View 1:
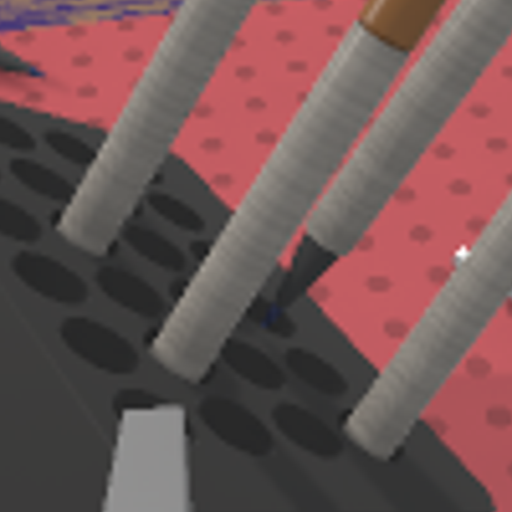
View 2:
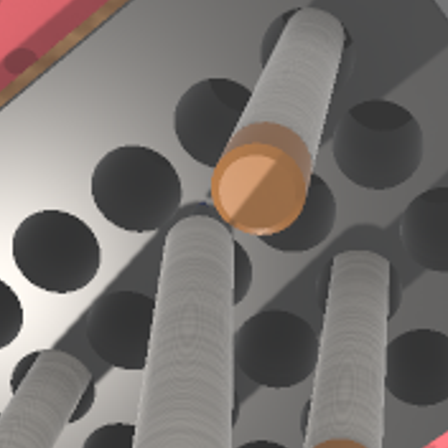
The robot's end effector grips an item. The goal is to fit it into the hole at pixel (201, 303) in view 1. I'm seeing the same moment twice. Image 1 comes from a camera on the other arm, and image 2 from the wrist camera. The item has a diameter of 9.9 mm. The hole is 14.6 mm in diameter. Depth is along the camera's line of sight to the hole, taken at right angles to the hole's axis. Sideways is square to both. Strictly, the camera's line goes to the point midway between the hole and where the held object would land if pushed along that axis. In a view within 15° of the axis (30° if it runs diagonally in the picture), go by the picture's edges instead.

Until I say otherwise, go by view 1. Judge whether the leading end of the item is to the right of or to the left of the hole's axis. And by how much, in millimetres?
12 mm right
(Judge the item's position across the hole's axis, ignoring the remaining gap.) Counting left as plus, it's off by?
-12 mm
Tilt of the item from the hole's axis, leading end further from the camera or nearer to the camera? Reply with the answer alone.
Further
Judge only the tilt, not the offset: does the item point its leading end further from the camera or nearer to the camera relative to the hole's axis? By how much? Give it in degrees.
7° further
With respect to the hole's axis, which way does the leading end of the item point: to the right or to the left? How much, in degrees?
2° left
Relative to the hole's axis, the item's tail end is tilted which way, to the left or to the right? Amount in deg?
2° right
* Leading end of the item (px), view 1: [263, 326]
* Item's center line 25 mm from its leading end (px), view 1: [336, 225]
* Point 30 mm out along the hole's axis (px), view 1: [285, 171]
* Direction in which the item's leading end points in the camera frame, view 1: [-0.51, 0.72, 0.47]
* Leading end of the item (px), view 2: [203, 203]
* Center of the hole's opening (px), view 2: [208, 271]
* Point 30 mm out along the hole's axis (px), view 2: [179, 342]
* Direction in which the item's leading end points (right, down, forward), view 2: [-0.11, -0.42, 0.90]
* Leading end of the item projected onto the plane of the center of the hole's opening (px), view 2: [205, 200]
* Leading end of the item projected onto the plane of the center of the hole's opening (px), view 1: [258, 334]
